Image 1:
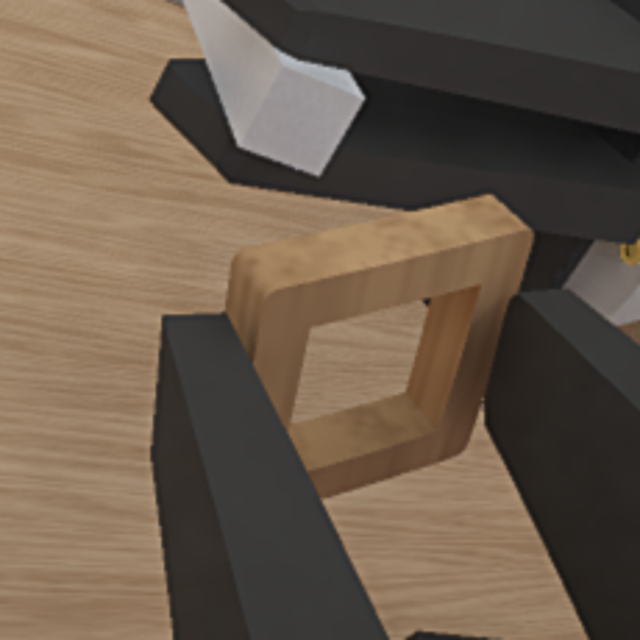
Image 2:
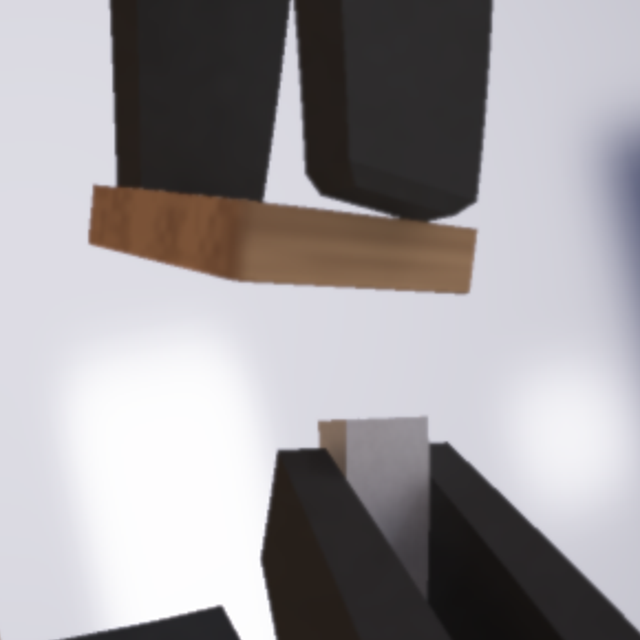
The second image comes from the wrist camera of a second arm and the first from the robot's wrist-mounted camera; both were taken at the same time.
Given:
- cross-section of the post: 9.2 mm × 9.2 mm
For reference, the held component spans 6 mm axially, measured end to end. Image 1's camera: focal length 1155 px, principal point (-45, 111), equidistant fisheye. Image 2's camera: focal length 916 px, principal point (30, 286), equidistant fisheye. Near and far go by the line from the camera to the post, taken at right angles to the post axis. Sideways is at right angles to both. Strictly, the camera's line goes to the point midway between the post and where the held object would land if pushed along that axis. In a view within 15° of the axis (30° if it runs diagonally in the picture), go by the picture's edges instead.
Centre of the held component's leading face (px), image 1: (346, 343)
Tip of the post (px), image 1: (301, 122)
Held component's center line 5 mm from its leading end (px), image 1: (373, 376)
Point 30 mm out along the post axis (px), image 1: (391, 315)
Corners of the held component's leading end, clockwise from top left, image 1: (231, 247), (496, 191), (433, 415), (195, 483)
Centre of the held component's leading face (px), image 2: (273, 268)
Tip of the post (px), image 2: (371, 418)
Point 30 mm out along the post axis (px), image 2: (357, 144)
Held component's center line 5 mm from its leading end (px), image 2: (279, 216)
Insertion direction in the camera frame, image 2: [0.00, 0.99, -0.15]
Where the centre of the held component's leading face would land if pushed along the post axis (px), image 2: (277, 421)
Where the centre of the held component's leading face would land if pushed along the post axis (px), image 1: (311, 253)
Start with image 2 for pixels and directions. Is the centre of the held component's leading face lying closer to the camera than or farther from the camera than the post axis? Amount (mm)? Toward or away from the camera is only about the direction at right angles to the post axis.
12.2 mm closer
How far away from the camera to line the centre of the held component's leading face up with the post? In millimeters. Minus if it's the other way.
12.2
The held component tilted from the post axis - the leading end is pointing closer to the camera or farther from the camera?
Farther
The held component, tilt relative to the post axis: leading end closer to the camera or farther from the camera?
Farther
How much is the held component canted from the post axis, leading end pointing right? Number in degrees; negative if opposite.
-10
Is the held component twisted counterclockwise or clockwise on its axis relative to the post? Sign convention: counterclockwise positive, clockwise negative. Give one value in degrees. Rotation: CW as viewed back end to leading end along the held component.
22
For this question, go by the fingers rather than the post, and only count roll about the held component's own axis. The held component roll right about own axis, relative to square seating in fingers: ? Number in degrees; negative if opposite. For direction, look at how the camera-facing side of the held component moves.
0
